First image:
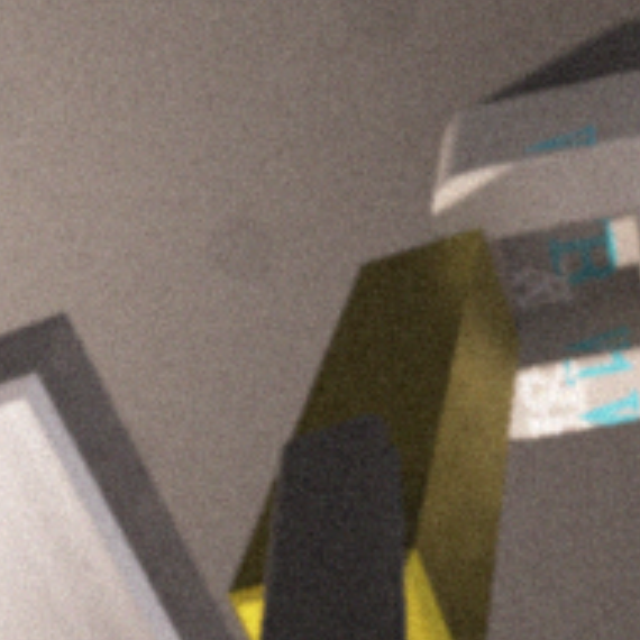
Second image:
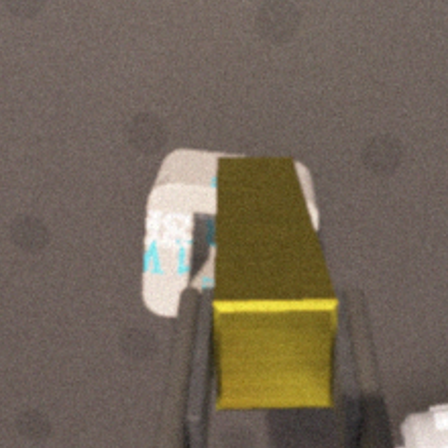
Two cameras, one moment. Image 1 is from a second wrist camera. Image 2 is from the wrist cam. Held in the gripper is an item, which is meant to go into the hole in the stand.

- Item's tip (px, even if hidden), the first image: (442, 300)
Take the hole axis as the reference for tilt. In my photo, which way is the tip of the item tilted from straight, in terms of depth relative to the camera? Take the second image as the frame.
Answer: Away from the camera
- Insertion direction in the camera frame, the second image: [0.00, -0.43, 0.90]
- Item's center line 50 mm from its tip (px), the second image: (263, 265)
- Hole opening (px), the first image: (573, 296)
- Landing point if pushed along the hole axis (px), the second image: (254, 189)
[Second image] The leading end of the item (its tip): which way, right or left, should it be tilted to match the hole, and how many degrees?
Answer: Right, 2.5°
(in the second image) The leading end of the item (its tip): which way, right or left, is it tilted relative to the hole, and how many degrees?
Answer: Left, 2.5°
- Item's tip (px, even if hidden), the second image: (254, 192)
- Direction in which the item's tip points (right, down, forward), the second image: [-0.05, -0.40, 0.91]
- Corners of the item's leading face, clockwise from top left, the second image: (220, 160), (288, 159), (287, 223), (222, 224)
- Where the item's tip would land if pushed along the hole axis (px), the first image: (442, 294)
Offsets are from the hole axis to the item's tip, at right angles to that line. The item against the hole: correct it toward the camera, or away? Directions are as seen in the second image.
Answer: away
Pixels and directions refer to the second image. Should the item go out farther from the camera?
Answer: Yes
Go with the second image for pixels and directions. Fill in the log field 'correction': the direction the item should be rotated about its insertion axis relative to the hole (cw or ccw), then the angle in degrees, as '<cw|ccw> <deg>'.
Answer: cw 6.3
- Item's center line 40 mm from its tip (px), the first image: (411, 421)
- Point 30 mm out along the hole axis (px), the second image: (226, 306)
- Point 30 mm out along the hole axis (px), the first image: (579, 389)
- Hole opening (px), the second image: (231, 256)
